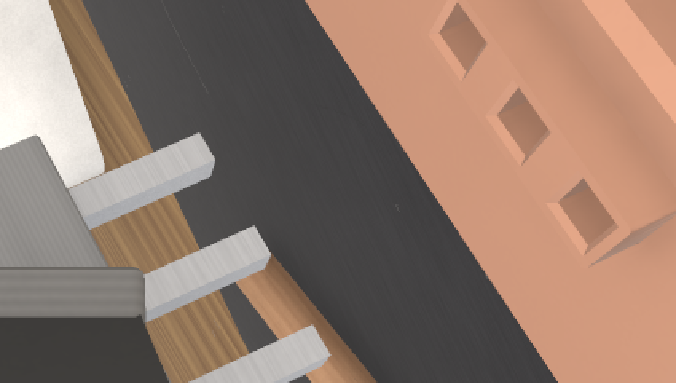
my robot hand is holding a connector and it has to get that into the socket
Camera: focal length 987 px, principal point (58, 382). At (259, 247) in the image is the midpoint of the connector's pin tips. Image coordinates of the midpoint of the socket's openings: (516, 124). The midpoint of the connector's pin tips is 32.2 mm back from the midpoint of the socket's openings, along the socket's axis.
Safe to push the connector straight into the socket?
Yes. It's lined up and straight, so slide it straight in.
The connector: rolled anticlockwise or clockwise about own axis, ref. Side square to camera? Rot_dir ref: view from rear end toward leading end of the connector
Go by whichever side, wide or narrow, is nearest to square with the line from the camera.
Anticlockwise
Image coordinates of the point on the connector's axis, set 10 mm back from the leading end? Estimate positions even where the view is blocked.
(174, 285)
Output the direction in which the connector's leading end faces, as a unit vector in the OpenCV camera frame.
[0.90, -0.41, 0.13]
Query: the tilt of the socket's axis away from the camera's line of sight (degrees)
55°
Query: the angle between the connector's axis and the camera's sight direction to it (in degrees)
69°
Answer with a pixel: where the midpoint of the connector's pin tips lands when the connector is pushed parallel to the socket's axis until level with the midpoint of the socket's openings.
(519, 127)
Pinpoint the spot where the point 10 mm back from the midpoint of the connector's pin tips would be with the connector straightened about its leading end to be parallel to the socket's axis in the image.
(174, 286)
